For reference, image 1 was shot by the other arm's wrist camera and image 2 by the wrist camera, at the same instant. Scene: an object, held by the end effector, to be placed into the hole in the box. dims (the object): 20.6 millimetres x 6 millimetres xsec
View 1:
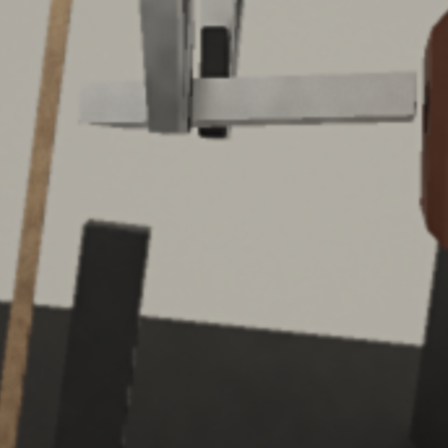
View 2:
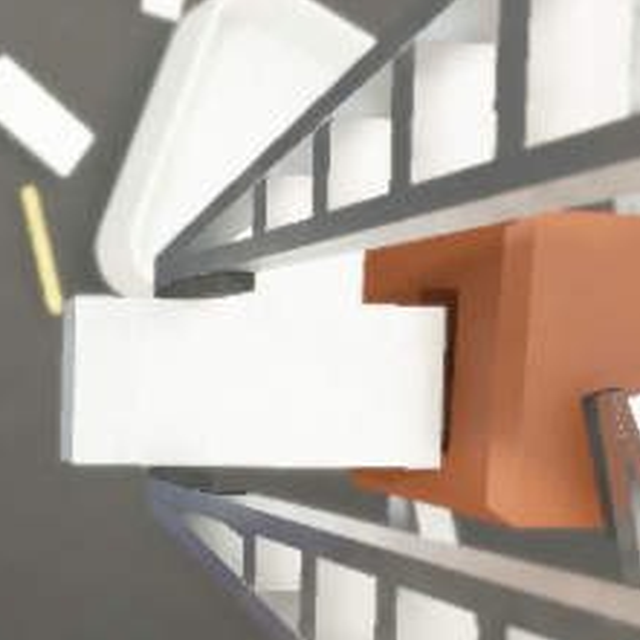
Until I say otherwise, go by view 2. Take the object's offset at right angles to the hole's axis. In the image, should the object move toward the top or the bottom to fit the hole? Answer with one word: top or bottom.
top

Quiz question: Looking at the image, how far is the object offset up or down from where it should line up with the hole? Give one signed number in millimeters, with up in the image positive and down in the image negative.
-2.3 mm

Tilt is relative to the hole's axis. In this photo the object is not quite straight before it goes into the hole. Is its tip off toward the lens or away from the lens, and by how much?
Toward the lens, 3°

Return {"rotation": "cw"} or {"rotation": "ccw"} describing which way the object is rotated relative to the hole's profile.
{"rotation": "ccw"}

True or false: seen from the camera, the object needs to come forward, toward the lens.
False

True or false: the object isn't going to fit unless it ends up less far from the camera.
False
